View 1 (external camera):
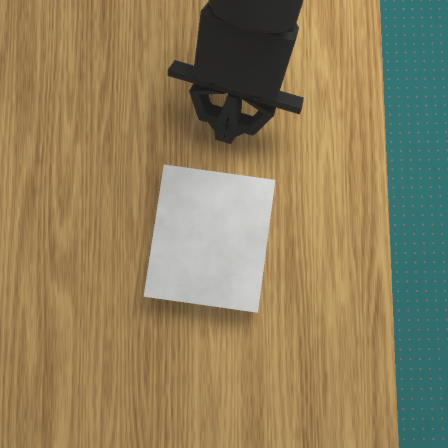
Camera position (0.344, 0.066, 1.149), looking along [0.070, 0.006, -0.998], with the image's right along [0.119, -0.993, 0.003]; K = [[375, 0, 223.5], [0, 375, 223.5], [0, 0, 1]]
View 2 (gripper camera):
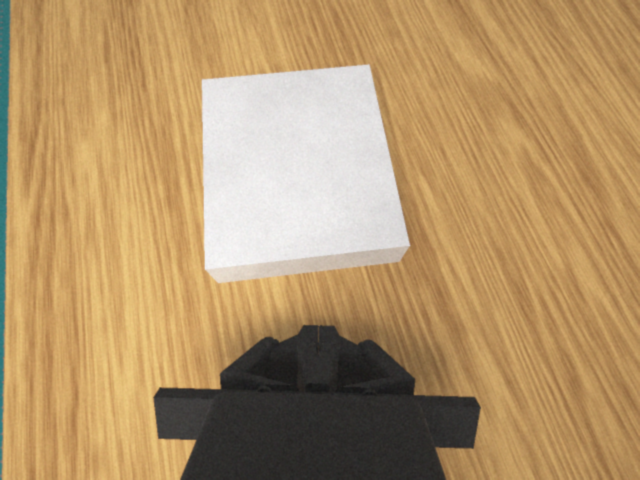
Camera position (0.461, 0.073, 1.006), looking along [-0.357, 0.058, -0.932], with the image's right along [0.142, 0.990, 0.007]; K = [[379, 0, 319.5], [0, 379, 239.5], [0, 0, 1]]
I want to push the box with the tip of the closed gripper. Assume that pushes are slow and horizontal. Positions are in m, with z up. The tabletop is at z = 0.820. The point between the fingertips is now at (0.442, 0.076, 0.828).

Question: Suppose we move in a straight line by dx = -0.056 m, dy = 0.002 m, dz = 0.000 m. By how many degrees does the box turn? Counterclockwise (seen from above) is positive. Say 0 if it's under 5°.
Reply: 0

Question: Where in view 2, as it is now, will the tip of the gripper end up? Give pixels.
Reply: (307, 228)

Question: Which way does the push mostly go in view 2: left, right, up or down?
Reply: up

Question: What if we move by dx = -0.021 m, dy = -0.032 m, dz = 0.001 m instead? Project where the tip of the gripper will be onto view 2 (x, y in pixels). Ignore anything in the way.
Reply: (244, 304)

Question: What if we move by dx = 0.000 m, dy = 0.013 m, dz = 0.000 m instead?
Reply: (346, 337)

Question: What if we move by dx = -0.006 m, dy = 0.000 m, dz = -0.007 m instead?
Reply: (316, 331)

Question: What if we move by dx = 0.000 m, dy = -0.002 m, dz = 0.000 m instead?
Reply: (313, 342)
